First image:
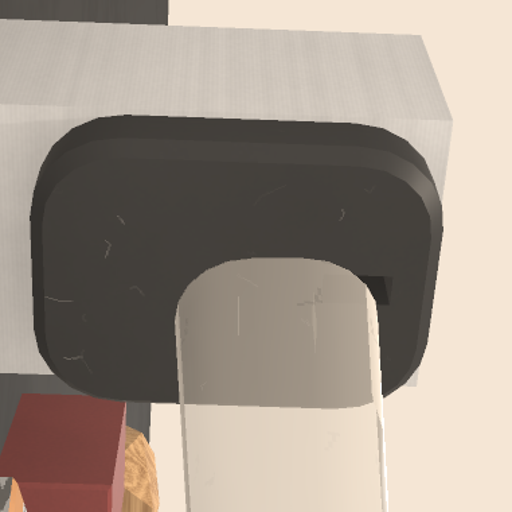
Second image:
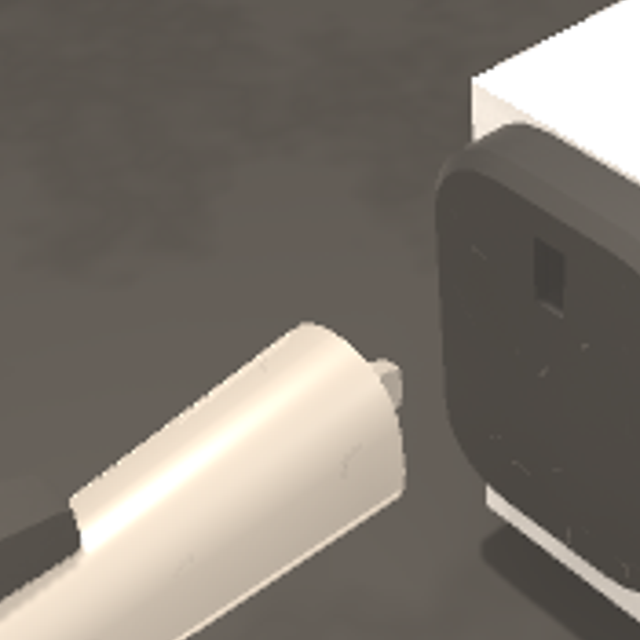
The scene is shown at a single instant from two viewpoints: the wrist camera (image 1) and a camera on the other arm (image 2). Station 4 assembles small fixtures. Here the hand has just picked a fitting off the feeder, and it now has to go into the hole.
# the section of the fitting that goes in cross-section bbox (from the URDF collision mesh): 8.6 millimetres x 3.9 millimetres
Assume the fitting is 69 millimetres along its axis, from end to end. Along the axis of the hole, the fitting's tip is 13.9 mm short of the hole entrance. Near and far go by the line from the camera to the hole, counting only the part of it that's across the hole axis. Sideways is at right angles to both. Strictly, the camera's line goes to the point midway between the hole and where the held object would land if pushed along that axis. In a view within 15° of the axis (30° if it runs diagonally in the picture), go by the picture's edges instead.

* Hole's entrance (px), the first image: (356, 289)
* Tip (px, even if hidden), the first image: (274, 282)
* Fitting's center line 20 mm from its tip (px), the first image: (280, 400)
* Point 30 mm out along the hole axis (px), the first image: (383, 444)
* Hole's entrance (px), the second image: (549, 278)
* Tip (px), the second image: (395, 378)
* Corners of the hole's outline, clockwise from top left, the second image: (534, 235), (564, 254), (563, 320), (535, 300)
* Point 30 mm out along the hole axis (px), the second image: (326, 421)
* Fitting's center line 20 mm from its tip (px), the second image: (251, 481)
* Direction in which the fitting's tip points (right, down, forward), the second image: [0.61, -0.45, 0.65]
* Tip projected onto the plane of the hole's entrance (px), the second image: (488, 318)
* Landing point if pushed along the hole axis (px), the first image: (270, 221)

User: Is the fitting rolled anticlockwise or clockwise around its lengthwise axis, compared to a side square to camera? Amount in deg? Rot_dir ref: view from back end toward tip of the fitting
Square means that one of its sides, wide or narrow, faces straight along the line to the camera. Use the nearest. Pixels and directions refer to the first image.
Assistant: 3.8° clockwise

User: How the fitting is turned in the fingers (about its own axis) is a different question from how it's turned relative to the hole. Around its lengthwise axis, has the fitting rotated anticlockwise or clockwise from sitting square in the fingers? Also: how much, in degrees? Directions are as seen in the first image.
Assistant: 0.0°

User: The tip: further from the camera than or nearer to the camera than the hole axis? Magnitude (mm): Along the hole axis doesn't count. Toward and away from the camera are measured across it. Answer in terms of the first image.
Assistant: 11.9 mm nearer

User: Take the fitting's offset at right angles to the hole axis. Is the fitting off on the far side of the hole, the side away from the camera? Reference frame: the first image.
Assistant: No

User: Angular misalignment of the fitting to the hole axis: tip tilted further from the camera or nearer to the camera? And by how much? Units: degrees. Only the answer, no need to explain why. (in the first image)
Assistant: 3.1° nearer

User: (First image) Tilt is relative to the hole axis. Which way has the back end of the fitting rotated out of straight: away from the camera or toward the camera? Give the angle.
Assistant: Away from the camera, 3.1°

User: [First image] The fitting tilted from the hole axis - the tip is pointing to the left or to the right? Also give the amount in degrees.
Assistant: 0.4° right

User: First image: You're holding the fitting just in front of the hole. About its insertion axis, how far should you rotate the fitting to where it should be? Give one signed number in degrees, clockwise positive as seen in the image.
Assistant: +2.4°
